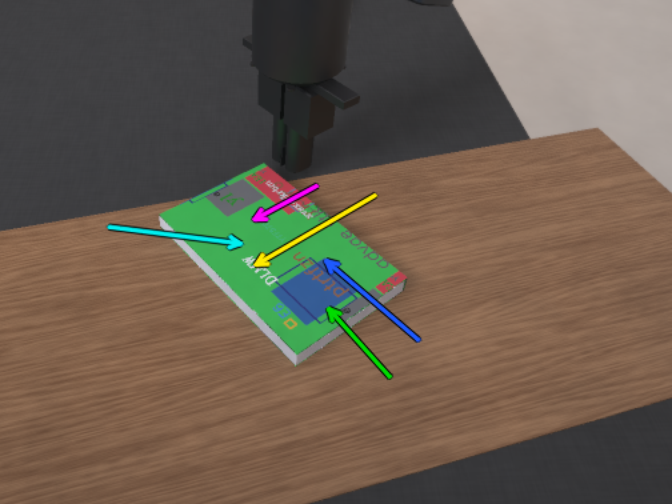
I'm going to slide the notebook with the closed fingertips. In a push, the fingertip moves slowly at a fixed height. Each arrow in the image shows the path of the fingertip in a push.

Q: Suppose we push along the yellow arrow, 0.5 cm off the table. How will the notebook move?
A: It slides along with almost no turn.
